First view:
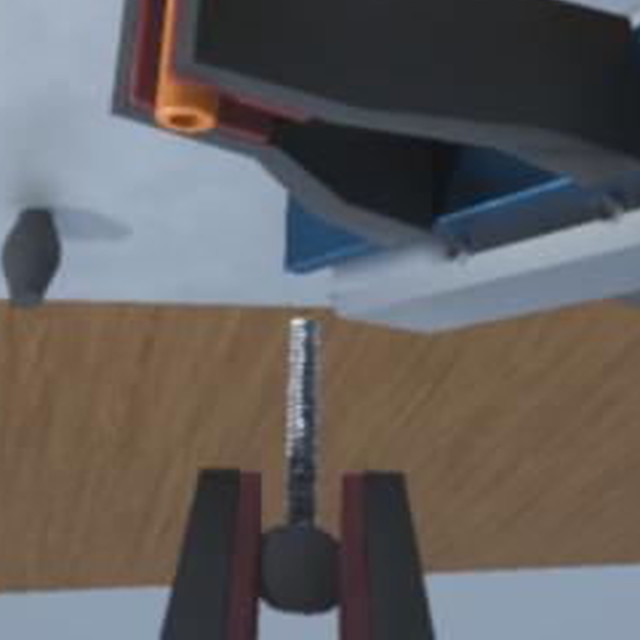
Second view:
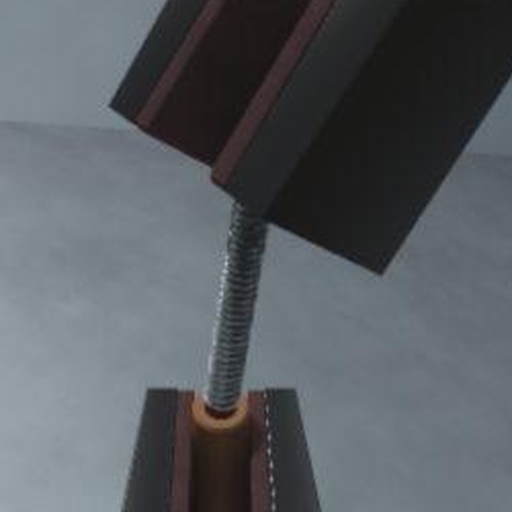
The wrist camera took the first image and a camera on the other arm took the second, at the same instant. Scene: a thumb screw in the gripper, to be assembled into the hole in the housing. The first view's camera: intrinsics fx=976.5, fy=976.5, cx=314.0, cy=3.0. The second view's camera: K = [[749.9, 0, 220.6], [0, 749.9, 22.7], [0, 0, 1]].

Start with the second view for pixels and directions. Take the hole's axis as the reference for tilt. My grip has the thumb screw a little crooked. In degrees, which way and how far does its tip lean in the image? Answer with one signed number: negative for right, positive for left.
8°

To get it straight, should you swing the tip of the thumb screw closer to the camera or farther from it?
farther

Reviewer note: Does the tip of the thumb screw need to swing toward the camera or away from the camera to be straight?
The tip needs to swing 6° away from the camera.

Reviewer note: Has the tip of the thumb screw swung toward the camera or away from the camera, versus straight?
The tip has swung 6° toward the camera.

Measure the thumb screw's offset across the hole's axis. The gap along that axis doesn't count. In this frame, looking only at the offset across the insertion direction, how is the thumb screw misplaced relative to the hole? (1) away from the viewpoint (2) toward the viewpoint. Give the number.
2

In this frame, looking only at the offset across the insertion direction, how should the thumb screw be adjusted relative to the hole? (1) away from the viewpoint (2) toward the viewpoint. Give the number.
1

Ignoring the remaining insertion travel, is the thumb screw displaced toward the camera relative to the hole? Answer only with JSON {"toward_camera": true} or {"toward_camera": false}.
{"toward_camera": true}
